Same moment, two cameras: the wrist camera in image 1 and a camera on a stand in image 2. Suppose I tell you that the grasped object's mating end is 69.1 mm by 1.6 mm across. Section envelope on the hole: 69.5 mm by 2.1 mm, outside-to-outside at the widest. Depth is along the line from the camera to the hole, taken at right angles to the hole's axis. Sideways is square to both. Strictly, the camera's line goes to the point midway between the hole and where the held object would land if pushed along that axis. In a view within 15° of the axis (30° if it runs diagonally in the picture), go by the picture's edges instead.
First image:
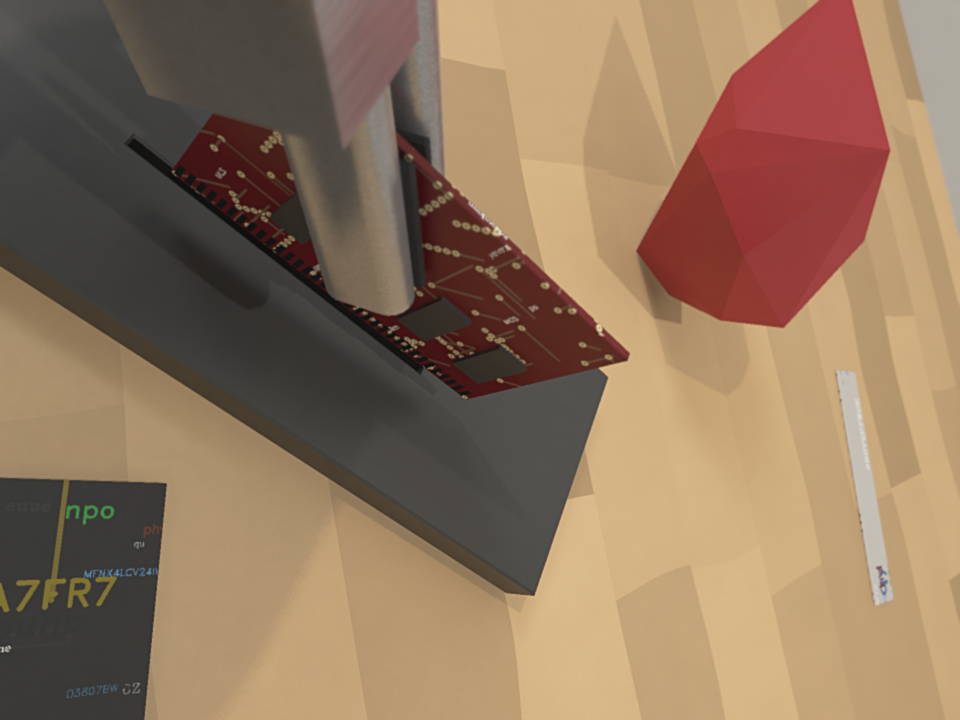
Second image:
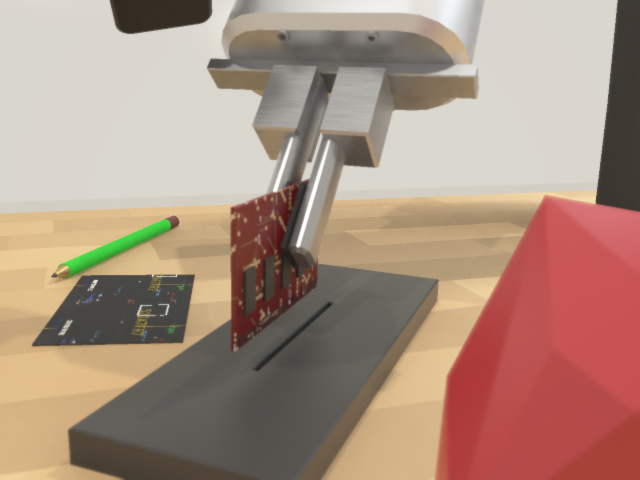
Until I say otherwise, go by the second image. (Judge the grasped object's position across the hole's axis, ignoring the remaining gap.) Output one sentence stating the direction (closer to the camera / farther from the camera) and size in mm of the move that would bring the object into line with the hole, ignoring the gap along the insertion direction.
Move it 5.9 mm farther from the camera.
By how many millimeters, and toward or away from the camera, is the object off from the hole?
5.9 mm toward the camera.
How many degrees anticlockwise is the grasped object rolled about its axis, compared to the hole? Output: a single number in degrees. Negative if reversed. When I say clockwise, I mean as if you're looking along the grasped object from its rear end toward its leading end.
1
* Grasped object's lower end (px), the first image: [336, 295]
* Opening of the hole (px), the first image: [293, 267]
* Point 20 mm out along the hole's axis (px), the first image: [341, 234]
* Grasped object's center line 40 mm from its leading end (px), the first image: [465, 224]
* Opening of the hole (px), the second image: [297, 331]
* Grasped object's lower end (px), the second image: [279, 314]
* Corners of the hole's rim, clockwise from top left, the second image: [252, 368], [327, 302], [332, 303], [258, 369]
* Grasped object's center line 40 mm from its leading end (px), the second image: [281, 199]
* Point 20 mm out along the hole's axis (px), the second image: [299, 277]
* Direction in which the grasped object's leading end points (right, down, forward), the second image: [-0.03, 0.97, 0.24]
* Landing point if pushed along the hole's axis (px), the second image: [279, 337]
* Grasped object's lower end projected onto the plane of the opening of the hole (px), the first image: [316, 306]
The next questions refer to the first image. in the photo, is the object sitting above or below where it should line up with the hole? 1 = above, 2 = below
2
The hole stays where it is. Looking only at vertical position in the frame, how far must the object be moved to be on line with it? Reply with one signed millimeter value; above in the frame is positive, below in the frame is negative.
+8.6 mm
